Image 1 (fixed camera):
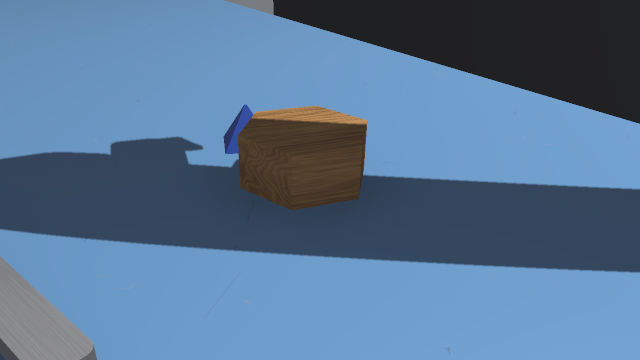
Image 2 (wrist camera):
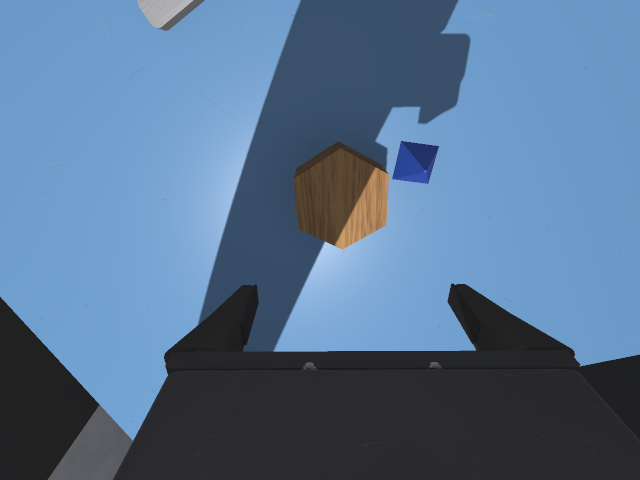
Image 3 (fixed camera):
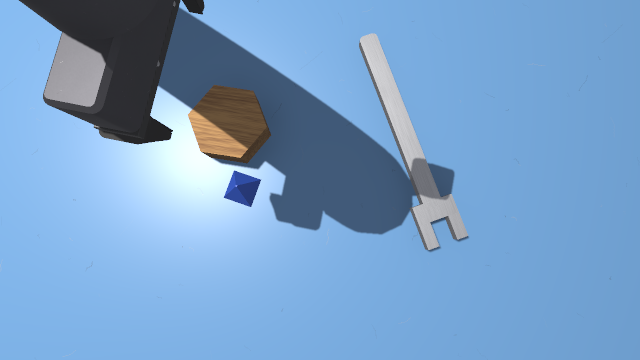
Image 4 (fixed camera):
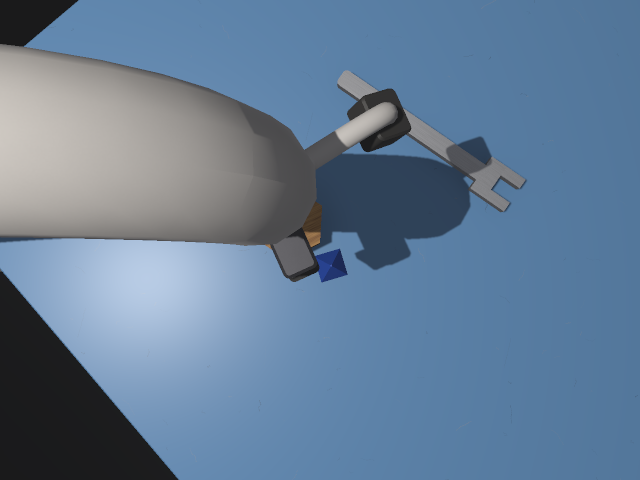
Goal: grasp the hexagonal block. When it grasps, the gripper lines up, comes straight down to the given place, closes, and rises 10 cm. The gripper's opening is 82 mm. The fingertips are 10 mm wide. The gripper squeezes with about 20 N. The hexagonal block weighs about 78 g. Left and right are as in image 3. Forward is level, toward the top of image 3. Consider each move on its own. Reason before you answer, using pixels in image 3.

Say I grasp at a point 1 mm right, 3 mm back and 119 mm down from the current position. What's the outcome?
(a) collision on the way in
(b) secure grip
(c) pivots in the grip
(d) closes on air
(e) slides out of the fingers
Open fingertips: (219, 164) and (237, 86)
Their height above the table: 24 mm
Way in: clear.
The fingers overlap it by 8 mm from their tips.
Width at the pads: 68 mm
Once gripped, the pads press on it head-on.
Weight: about 78 g
Center of mass: (231, 125), 2 mm horizontally from the middle of where it's gripped
The pads can hold that.
Answer: b

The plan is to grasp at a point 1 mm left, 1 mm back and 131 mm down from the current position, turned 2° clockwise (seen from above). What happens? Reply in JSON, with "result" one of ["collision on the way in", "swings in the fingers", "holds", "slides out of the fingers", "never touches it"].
Open fingertips: (219, 163) and (239, 88)
Their height above the table: 12 mm
Way in: clear.
The fingers overlap it by 20 mm from their tips.
Width at the pads: 68 mm
Once gripped, the pads press on it head-on.
Weight: about 78 g
Center of mass: (231, 125), 3 mm horizontally from the middle of where it's gripped
The pads can hold that.
Answer: {"result": "holds"}

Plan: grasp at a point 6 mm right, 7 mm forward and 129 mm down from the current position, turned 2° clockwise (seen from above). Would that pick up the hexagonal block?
Open fingertips: (225, 155) and (246, 80)
Their height above the table: 14 mm
Way in: a finger hits the hexagonal block at (216, 150).
Answer: No
